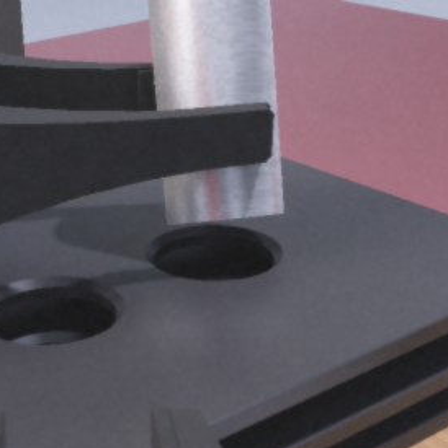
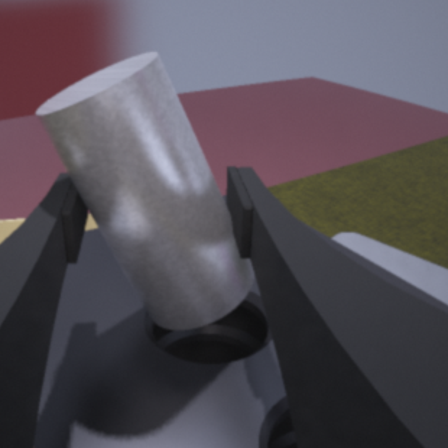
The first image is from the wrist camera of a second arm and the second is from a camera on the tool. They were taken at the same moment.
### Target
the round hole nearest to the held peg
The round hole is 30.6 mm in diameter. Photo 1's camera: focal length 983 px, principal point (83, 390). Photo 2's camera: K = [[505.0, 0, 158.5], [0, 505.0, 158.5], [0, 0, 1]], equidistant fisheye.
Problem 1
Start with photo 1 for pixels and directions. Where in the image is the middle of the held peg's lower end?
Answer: (225, 219)
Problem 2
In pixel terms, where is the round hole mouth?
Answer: (213, 251)
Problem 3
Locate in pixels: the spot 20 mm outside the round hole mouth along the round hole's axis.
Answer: (215, 175)
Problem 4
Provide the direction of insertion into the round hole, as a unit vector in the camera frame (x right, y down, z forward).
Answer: [0.04, 0.85, 0.53]
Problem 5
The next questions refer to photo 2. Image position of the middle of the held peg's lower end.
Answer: (200, 289)
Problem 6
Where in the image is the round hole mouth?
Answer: (210, 319)
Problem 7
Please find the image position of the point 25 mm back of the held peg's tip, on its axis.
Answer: (160, 210)
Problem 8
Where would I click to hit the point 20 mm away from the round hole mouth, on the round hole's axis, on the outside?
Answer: (212, 253)
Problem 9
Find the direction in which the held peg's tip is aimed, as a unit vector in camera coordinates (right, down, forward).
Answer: [0.41, 0.85, 0.32]
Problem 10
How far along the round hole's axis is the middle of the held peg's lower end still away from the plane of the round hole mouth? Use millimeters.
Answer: 7 mm
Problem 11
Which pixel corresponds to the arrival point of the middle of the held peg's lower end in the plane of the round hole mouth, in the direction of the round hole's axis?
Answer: (199, 312)
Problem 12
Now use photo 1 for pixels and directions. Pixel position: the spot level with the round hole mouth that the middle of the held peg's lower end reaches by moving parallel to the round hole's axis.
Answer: (224, 246)
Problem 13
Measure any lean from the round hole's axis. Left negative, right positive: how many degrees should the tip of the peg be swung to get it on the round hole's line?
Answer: -6.3°
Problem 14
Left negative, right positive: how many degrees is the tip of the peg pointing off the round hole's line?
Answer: 6.3°
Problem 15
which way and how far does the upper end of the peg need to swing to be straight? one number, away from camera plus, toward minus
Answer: -22.0°
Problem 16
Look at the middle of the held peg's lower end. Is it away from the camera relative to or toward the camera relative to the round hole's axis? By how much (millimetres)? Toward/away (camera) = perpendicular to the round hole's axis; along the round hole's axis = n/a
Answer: 3 mm away
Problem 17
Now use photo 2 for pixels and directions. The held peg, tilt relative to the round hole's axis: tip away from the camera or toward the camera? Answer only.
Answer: away
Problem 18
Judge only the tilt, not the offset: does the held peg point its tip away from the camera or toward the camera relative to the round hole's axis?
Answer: away
